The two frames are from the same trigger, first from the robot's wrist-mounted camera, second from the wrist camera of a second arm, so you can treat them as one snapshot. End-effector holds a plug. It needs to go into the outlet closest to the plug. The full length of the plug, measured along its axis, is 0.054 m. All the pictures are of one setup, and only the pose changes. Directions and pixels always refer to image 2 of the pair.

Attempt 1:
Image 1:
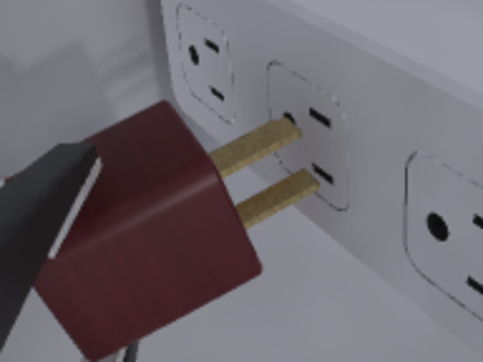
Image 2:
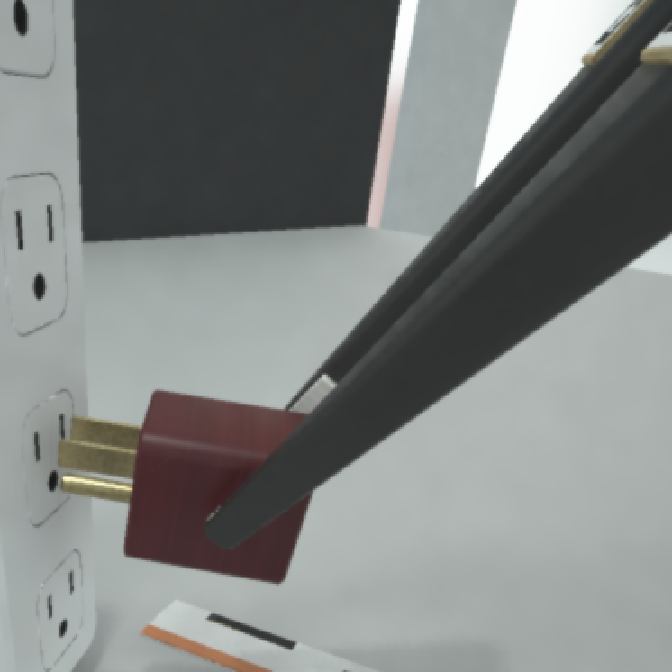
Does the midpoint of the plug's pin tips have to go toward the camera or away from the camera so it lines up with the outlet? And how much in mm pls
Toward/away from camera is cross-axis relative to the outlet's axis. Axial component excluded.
0.0 mm
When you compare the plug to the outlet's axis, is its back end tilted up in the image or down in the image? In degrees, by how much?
down, 1°
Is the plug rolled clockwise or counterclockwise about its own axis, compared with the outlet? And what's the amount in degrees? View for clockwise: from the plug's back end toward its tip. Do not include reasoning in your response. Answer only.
counterclockwise, 3°
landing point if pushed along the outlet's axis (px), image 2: (51, 458)

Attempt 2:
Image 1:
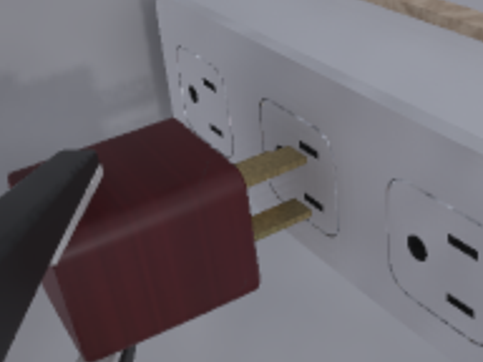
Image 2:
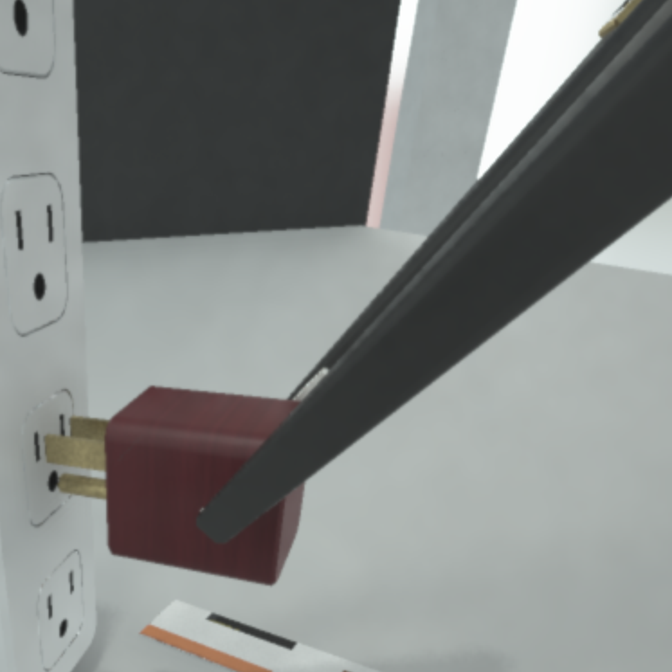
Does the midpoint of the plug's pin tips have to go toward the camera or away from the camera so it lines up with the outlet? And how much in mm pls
0.0 mm
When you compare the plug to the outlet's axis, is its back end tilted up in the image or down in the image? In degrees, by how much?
0°
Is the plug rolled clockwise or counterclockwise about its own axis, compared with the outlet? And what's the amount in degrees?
0°
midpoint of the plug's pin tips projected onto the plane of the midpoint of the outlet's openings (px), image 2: (51, 458)
